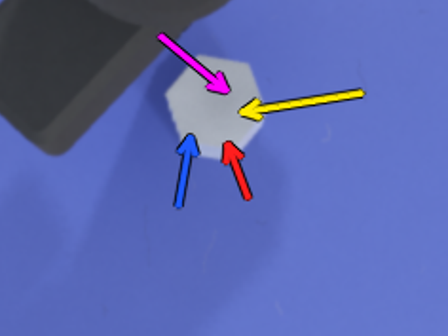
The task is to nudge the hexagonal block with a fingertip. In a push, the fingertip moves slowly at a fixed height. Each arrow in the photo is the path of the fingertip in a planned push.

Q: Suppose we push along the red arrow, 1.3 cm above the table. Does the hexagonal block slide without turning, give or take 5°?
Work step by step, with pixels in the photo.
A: The push goes from [247, 197] to [227, 144].
In the photo, it goes mostly up.
The center of mass is at [215, 110].
The push's line passes through the center of mass.
Pushing up, through the center of mass, slides it with almost no turn.
Answer: Yes.
